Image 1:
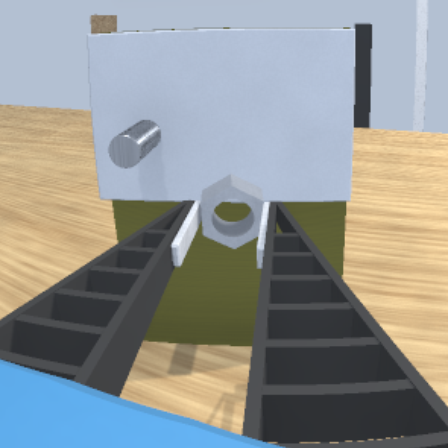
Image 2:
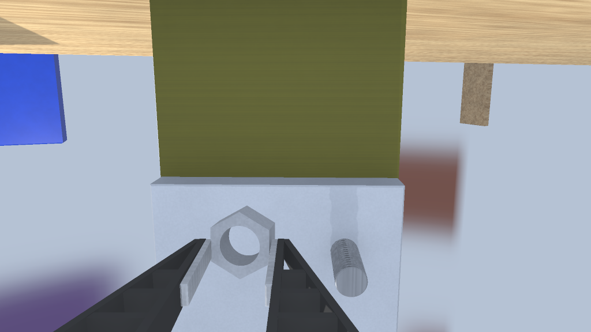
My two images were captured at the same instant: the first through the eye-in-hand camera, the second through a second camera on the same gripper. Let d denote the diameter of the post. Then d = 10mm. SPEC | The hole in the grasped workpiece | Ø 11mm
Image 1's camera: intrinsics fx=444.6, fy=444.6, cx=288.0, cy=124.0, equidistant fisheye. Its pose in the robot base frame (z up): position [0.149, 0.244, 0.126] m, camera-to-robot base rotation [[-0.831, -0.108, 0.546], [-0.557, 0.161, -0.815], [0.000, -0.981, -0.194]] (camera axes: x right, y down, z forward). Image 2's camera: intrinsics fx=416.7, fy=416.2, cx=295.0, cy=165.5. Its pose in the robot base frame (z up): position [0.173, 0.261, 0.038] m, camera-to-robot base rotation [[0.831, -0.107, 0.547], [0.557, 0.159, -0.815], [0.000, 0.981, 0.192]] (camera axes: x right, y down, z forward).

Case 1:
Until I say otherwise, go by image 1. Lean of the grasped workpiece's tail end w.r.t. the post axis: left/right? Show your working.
Leading end at (232, 204)
10 mm back along its center line: (233, 221)
If it were straight, that would be at (228, 218)
The difference has a component of 4.2 px right
At about 3.93 px/mm, that's 4.2 / 3.93 = 1.1 mm
Its tail end leans asin(1.1 / 10) = 6° that way, so its leading end points left
So: right

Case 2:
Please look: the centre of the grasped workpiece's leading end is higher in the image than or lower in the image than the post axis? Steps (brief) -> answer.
Leading end at (232, 204), post at (123, 152)
Gap along the axis ≈ 1.3 mm
Pushed straight on, it lands at (232, 202)
Its miss has a component of 49.8 px down in the image
Scale that way ≈ 3.46 px/mm
Offset = 49.8 / 3.46 = 14.4 mm
So: lower

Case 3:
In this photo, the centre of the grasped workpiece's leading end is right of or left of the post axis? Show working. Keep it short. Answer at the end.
Leading end at (232, 204), post at (123, 152)
Gap along the axis ≈ 1.3 mm
Pushed straight on, it lands at (232, 202)
Its miss has a component of 106.0 px right
Scale that way ≈ 3.51 px/mm
Offset = 106.0 / 3.51 = 30.2 mm
So: right

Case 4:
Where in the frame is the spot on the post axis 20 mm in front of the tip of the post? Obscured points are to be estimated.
(97, 173)

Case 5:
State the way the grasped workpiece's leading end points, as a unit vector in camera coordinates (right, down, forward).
[-0.13, -0.27, 0.95]

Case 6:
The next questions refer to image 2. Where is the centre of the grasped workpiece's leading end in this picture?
(247, 236)

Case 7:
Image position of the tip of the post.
(351, 282)

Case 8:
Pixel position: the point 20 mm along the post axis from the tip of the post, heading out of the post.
(360, 320)

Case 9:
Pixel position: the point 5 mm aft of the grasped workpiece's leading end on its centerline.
(243, 242)

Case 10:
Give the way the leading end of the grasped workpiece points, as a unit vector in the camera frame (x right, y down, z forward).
[0.13, -0.11, 0.98]

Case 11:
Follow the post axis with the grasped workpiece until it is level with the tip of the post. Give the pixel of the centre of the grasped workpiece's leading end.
(248, 235)

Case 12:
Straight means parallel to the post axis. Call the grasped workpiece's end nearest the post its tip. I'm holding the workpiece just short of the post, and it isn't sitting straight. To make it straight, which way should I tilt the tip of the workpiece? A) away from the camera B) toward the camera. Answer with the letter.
B

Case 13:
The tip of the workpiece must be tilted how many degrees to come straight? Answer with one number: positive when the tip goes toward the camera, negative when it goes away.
+4°
